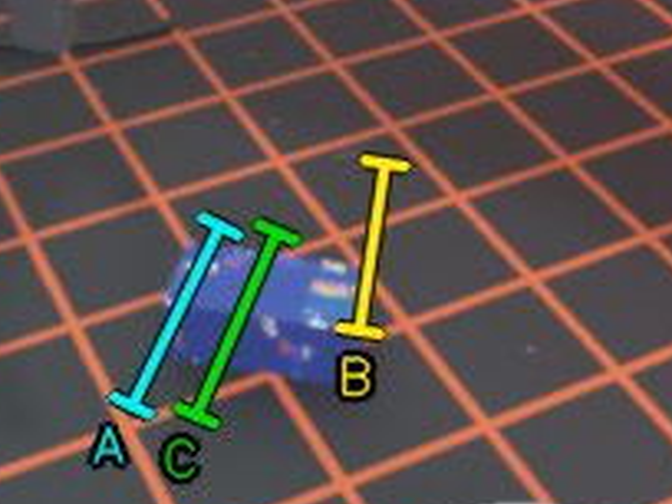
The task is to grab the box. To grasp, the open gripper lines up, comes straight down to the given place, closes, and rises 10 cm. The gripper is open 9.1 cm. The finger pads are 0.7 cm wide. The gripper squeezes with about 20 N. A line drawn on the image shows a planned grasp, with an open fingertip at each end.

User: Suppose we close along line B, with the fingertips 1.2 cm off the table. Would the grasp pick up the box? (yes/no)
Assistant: no
